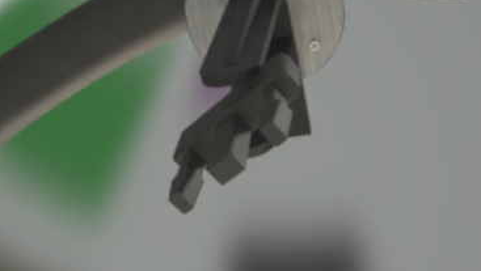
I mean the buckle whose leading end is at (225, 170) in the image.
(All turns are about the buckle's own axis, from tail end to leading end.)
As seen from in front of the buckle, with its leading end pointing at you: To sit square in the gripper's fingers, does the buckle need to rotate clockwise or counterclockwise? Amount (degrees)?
clockwise, 30.4°

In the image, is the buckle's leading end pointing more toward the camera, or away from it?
toward

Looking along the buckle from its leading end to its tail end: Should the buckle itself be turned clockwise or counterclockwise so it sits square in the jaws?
clockwise

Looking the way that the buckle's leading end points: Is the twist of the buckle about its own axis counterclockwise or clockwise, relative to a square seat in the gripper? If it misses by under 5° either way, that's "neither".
clockwise

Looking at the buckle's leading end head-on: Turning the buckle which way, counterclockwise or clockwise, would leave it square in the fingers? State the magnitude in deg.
clockwise, 30.4°
